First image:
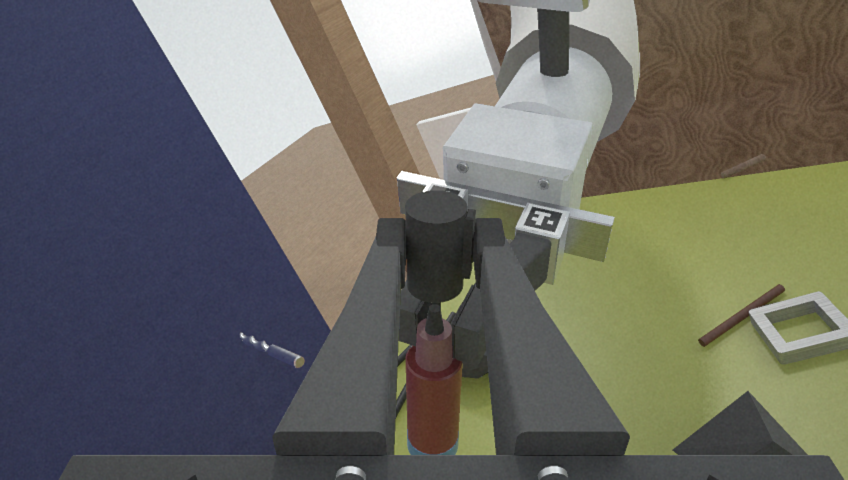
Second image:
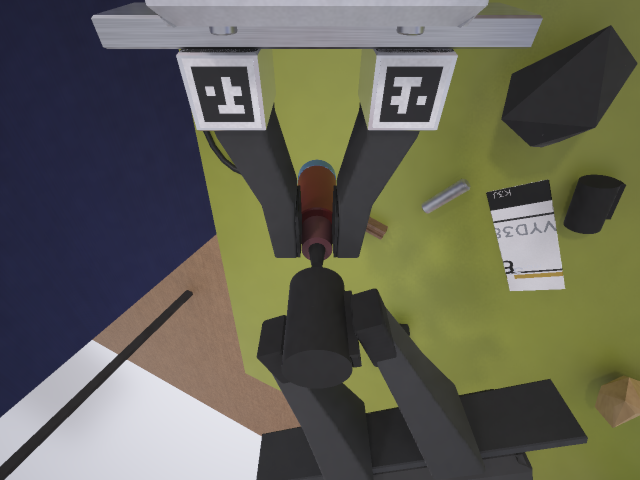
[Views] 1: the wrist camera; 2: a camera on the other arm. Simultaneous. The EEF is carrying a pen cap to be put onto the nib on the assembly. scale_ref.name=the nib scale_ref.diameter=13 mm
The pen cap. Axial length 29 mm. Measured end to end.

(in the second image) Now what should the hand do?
It's lined up and straight, so guide it straight on.
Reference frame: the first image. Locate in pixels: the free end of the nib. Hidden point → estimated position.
x=434, y=308
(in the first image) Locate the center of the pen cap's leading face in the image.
x=435, y=284
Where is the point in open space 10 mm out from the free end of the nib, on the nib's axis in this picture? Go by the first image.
x=435, y=284
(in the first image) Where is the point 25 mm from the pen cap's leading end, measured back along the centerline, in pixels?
x=436, y=218
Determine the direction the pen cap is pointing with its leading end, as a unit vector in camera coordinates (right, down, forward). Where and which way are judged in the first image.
[0.00, 0.81, 0.58]
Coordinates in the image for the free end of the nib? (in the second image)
x=317, y=266
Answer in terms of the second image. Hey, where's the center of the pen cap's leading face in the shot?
x=317, y=286
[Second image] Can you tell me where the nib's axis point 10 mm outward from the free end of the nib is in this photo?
x=317, y=286
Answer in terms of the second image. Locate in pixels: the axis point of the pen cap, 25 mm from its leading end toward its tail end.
x=317, y=355
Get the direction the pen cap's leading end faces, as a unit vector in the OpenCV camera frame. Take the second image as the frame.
[0.00, -0.60, 0.80]
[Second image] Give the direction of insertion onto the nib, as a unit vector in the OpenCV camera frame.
[0.00, -0.60, 0.80]
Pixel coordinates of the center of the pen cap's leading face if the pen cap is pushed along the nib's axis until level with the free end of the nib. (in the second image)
x=316, y=266
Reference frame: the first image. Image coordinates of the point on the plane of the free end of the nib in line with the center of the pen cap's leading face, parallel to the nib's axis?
x=434, y=308
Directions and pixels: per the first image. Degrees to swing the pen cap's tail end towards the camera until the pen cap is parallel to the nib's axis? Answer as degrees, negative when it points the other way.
0
